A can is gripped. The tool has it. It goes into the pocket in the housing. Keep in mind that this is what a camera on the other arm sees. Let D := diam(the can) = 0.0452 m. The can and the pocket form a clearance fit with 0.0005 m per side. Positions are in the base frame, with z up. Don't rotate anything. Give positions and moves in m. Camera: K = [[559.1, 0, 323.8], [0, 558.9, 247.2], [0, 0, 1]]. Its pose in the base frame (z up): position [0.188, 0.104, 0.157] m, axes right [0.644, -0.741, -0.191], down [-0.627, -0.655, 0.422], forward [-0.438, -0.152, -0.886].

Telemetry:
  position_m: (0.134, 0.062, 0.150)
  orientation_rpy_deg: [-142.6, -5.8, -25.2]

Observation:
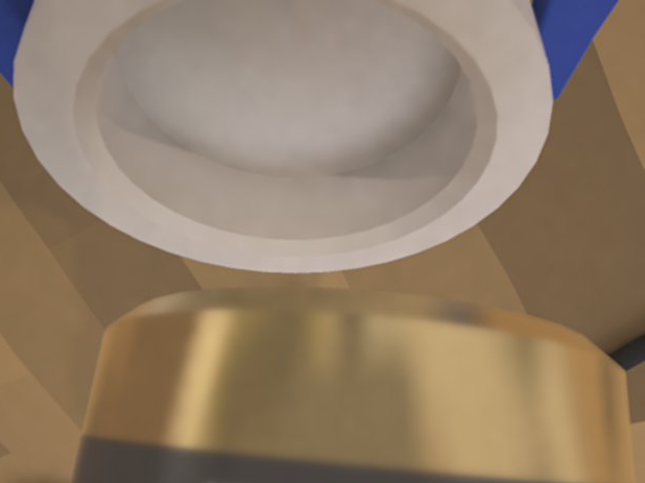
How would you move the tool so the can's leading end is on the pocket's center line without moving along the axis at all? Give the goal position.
(0.126, 0.065, 0.149)

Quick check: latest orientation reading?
[-142.6, -5.8, -25.2]

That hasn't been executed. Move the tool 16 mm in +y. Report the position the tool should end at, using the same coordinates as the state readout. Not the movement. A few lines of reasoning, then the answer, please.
Now at (0.134, 0.062, 0.150)
Move by (0.000, 0.016, 0.000)
x: 0.134 + 0.000 = 0.134
y: 0.062 + 0.016 = 0.078
z: 0.150 + 0.000 = 0.150
Answer: (0.134, 0.078, 0.150)
